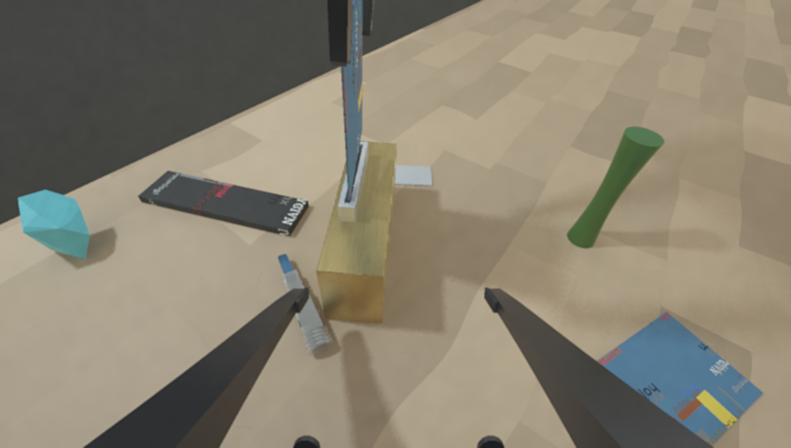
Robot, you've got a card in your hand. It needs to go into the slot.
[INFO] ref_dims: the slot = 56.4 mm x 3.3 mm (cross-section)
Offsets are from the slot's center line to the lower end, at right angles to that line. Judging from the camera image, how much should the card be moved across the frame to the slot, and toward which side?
0.9 mm toward the left

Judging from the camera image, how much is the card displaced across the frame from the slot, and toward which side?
0.9 mm toward the right

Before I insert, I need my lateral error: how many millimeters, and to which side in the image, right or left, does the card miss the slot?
0.9 mm, right

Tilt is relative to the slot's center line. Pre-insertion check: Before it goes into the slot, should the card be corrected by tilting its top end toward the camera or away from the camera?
Its top end should be tilted 12° away from the camera.

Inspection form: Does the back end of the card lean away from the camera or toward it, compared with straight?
The back end leans 12° toward the camera.
